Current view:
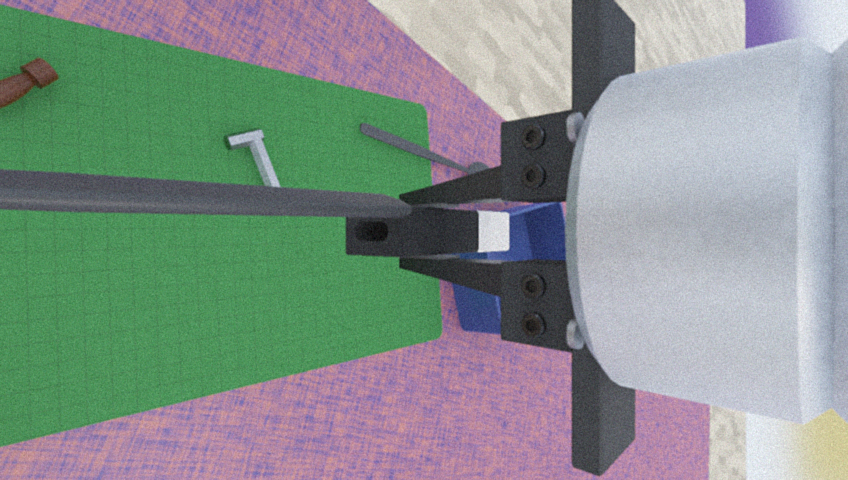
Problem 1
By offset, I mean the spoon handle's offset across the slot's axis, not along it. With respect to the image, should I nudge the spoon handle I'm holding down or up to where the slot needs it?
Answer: down

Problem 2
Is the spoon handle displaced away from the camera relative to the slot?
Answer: No

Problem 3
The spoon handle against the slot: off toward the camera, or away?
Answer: toward the camera

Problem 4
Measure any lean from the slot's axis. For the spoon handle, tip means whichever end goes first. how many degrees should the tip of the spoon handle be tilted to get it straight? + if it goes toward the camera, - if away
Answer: -5°

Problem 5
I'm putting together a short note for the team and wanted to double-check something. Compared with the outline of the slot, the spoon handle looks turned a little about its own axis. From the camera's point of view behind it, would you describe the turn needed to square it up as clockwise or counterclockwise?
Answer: Counterclockwise

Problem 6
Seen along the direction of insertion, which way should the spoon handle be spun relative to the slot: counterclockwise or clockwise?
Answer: It should be spun counterclockwise.

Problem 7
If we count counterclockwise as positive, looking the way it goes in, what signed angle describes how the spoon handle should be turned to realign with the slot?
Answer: 24°
